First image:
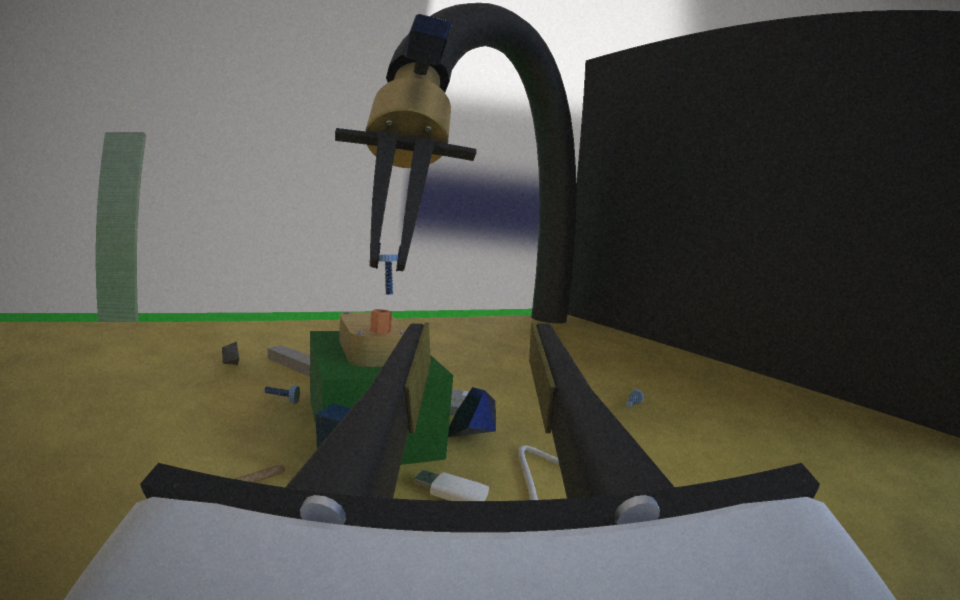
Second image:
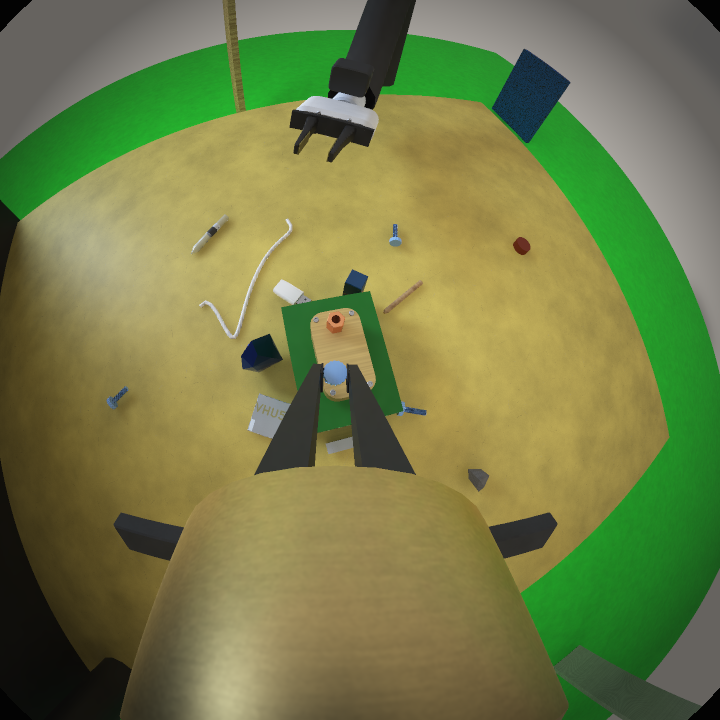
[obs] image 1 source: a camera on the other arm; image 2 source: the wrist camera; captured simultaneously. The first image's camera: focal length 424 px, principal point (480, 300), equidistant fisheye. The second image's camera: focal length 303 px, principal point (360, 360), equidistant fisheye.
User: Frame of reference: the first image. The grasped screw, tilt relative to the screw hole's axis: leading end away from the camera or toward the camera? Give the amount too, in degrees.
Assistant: 2° toward

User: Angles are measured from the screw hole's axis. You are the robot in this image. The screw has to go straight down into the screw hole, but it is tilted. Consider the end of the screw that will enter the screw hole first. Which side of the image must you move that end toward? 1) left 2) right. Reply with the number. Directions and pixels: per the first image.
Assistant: 1

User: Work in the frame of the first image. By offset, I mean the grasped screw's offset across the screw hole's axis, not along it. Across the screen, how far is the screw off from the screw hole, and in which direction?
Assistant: 4.4 mm to the right

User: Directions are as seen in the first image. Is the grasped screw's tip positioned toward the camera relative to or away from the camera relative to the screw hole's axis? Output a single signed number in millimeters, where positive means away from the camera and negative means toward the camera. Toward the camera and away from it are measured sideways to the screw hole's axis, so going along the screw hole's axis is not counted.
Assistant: 44.9

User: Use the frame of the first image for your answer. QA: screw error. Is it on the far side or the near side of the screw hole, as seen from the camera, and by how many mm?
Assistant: Far side, 44.9 mm
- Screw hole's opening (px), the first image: (381, 311)
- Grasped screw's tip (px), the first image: (389, 294)
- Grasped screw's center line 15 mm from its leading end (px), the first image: (388, 273)
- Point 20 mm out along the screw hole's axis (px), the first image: (383, 279)
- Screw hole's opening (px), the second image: (336, 319)
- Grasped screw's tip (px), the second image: (328, 379)
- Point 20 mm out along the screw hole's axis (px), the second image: (338, 308)
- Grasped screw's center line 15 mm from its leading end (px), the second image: (332, 376)
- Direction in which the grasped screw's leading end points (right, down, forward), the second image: [-0.24, 0.21, 0.95]
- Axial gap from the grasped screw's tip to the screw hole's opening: 3.6 mm
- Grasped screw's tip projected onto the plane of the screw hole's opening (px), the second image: (328, 380)
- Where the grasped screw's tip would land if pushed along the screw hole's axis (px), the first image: (389, 299)

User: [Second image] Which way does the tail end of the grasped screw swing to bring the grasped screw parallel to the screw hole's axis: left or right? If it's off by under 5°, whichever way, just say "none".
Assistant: Left

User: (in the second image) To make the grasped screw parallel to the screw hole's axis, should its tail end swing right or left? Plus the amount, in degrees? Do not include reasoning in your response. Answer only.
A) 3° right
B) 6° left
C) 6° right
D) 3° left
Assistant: B
